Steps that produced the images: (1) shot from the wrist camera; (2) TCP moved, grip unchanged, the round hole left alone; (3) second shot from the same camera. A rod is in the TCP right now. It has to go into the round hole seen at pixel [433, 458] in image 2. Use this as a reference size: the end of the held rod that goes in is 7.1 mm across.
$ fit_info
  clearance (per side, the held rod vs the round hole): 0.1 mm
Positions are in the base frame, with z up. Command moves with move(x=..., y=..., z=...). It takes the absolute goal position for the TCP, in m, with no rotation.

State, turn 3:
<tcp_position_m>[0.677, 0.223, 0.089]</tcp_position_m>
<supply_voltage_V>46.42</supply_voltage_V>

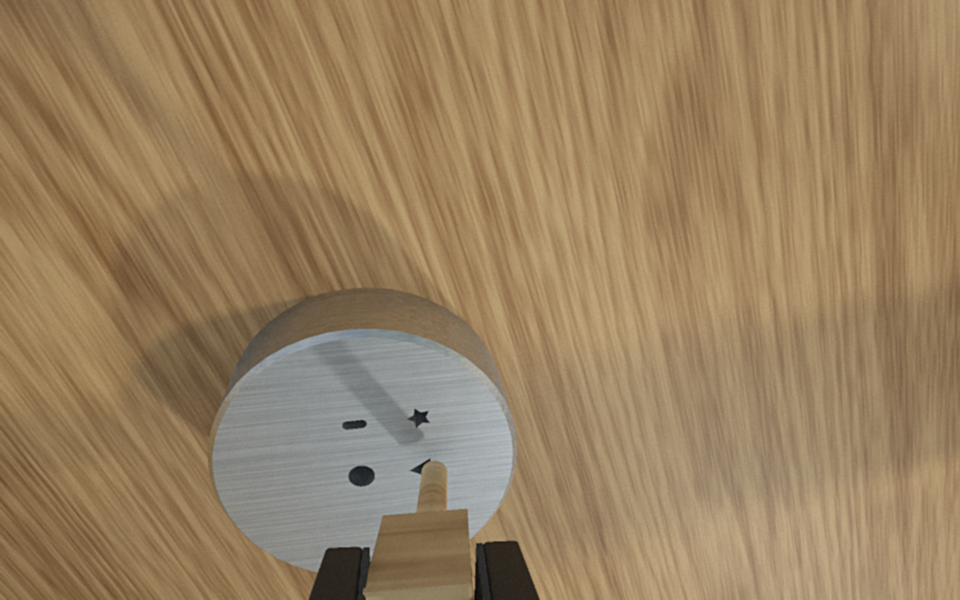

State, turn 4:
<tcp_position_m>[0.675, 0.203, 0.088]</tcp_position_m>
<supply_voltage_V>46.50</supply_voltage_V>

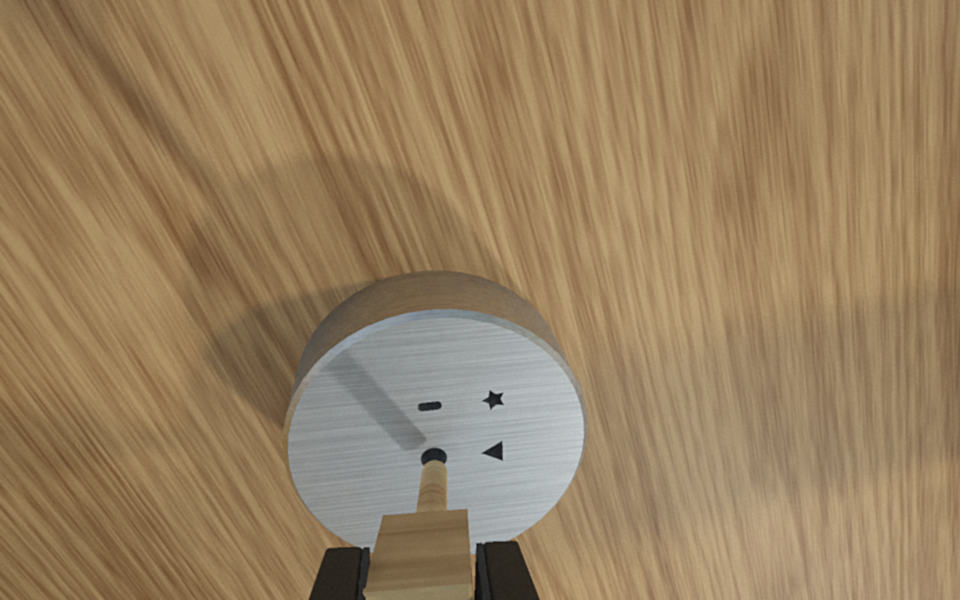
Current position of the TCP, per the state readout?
[0.675, 0.203, 0.088]

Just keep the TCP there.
move(x=0.675, y=0.203, z=0.088)

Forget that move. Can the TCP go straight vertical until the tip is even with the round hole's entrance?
move(x=0.675, y=0.203, z=0.083)

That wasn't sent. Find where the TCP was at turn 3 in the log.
[0.677, 0.223, 0.089]
